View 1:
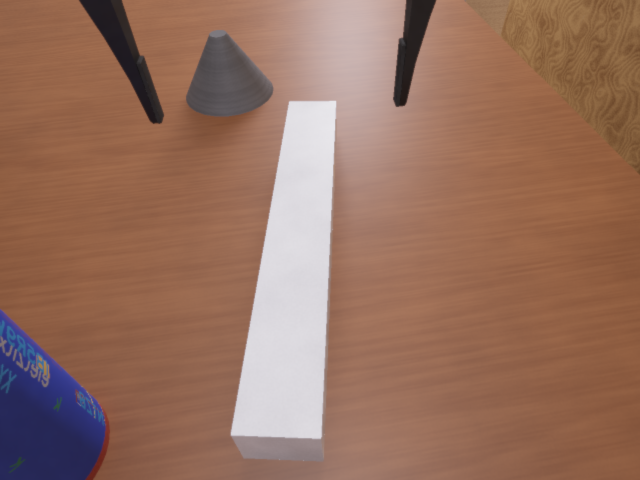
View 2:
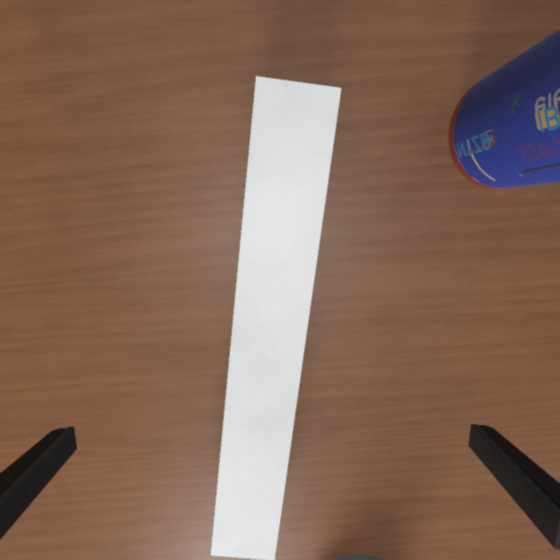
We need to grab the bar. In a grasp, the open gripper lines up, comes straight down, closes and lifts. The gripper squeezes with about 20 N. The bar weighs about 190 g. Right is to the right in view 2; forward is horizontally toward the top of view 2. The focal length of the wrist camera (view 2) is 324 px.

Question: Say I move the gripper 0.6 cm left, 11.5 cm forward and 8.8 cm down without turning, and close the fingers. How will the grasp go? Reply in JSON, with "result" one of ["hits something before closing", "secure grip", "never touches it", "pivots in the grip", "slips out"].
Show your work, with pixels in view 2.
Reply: Open fingertips: (151, 60) and (365, 63)
Their height above the table: 1.1 cm
Way in: clear.
Between the pads: nothing. They close 0.9 cm to the side of it.
Answer: {"result": "never touches it"}
